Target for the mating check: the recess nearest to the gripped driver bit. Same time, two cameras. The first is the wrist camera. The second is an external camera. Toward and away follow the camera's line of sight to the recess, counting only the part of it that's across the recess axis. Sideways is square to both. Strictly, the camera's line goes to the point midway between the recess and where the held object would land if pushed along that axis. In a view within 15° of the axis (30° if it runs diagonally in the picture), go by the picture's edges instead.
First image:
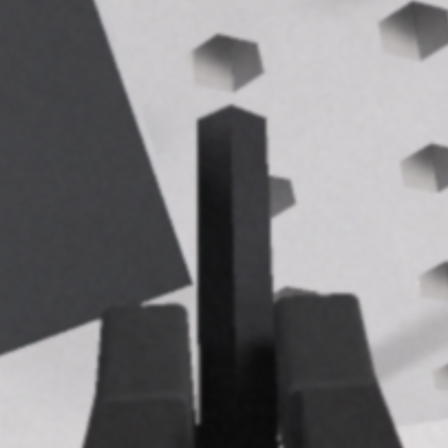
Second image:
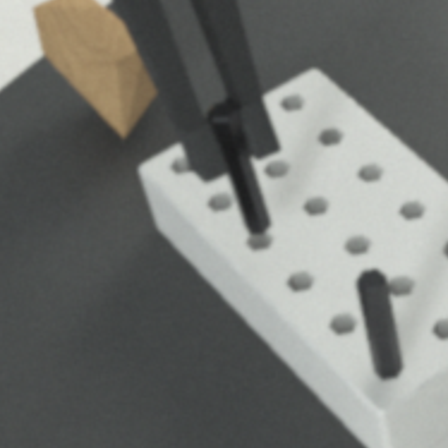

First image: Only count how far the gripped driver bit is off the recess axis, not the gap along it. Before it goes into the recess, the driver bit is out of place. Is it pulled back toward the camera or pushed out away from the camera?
Pushed out
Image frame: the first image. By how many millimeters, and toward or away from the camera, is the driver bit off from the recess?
2.1 mm away from the camera.
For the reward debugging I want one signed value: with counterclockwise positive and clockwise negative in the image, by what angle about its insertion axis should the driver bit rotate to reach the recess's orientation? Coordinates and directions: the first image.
9°
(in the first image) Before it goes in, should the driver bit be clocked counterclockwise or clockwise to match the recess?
counterclockwise
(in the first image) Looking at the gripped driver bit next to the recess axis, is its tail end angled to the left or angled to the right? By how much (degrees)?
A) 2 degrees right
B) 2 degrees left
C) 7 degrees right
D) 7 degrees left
B
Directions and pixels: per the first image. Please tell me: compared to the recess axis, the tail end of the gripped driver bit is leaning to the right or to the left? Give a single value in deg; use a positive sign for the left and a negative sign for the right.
2
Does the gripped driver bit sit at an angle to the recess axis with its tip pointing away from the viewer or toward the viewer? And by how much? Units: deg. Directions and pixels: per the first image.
0 degrees
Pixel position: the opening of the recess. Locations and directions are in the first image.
[225, 63]
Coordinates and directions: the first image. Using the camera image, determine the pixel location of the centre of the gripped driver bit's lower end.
[232, 129]
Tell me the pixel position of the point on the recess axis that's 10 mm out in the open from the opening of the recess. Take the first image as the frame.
[229, 122]
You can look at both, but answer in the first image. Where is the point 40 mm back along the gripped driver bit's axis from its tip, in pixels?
[238, 403]
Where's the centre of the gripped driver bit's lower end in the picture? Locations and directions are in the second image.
[258, 226]
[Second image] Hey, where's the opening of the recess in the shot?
[260, 240]
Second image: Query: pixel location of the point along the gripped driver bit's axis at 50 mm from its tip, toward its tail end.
[226, 126]
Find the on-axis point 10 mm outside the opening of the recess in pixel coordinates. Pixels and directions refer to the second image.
[254, 221]
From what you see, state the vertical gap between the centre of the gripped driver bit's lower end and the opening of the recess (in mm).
9.1 mm
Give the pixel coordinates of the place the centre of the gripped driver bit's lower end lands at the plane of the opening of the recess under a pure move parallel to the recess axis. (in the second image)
[263, 243]
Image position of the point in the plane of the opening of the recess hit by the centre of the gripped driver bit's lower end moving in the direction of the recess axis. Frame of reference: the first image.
[228, 75]
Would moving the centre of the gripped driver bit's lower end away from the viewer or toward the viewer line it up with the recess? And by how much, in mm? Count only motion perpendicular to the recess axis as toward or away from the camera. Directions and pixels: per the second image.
Away, 1.9 mm
